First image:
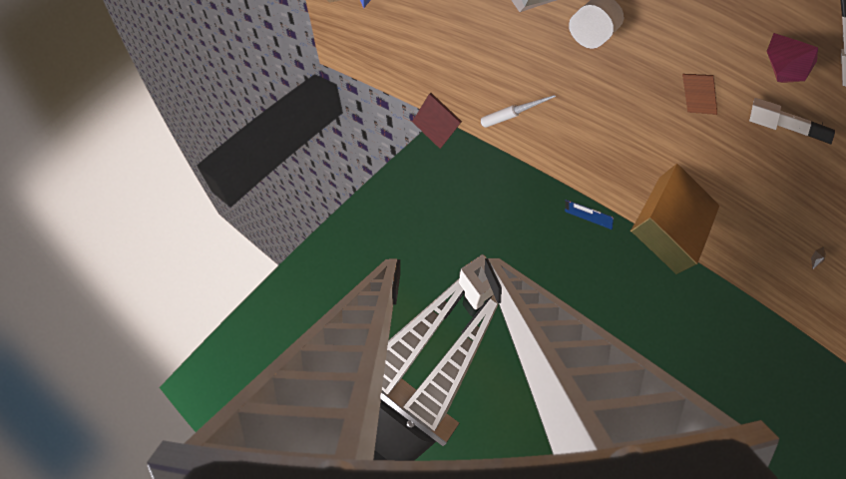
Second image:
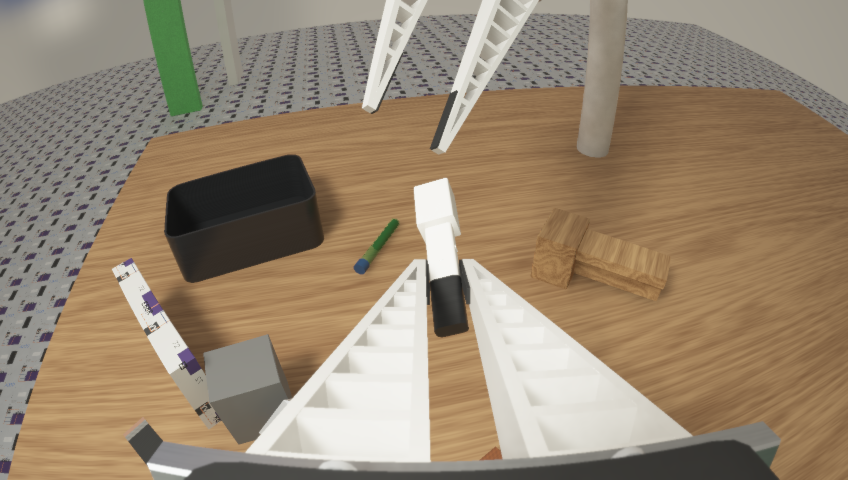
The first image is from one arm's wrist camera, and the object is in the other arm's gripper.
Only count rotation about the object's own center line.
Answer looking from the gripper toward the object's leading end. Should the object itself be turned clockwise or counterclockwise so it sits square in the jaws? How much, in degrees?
18 degrees clockwise
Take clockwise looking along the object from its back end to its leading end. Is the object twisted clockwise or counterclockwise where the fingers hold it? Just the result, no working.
counterclockwise
